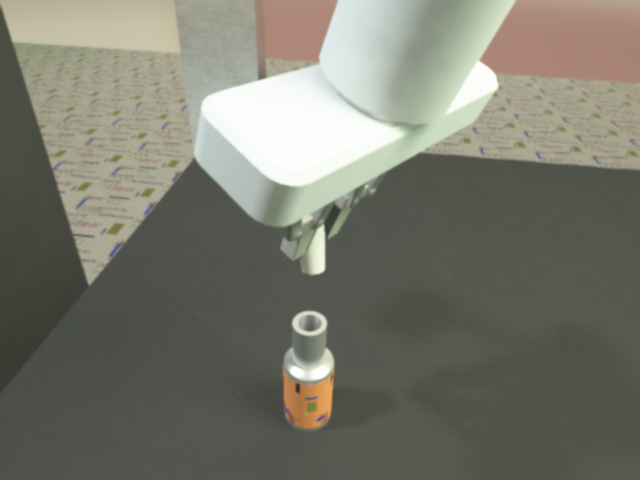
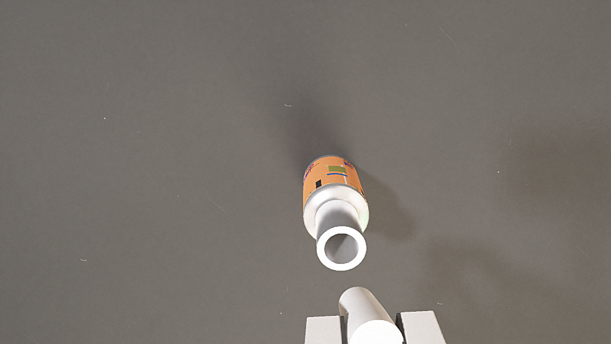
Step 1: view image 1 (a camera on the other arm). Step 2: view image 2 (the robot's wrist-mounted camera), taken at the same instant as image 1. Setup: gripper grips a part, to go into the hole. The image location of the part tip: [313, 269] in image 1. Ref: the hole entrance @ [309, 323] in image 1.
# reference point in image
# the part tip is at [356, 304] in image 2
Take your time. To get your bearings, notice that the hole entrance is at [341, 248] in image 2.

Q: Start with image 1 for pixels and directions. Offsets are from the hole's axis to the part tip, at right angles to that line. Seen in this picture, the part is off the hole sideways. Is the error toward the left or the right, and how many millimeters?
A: Toward the right, 1 mm
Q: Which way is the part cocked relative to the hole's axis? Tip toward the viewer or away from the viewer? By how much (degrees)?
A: Toward, 11°
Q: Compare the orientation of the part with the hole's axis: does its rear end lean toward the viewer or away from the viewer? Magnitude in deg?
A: Away, 11°
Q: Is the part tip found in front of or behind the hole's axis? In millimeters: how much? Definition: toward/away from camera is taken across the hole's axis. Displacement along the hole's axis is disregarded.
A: Behind, 2 mm
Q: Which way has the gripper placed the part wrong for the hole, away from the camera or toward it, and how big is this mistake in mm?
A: Away from the camera, 2 mm.
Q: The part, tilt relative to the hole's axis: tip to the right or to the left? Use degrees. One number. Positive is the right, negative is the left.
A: 5
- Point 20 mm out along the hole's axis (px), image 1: [310, 297]
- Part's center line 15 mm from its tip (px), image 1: [311, 244]
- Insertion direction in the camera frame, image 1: [-0.03, 0.82, 0.57]
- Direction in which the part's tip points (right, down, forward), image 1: [0.06, 0.92, 0.39]
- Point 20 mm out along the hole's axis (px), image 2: [345, 274]
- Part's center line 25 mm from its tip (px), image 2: [374, 341]
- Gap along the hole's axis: 39 mm
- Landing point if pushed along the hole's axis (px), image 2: [346, 248]
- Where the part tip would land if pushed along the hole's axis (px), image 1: [311, 321]
